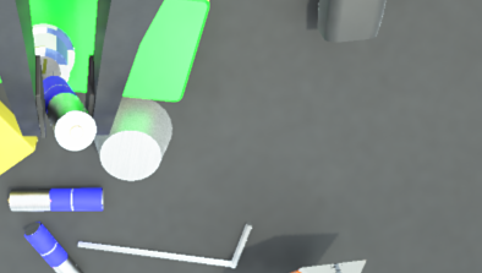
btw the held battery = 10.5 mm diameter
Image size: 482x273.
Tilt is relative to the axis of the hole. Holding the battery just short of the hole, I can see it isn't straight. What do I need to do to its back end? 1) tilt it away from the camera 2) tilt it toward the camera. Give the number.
1

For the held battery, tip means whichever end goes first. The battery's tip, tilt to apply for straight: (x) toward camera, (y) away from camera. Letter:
x

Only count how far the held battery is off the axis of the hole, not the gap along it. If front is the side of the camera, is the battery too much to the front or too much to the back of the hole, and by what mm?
Too much to the back, 1 mm.

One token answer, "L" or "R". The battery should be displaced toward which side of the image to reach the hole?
L

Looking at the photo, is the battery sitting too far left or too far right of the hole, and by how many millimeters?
Too far right, 4 mm

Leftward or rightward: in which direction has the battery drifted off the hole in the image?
Rightward

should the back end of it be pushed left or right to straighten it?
left

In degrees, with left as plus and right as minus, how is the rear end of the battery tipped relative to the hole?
-7°

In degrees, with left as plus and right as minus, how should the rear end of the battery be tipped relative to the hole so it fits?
+7°
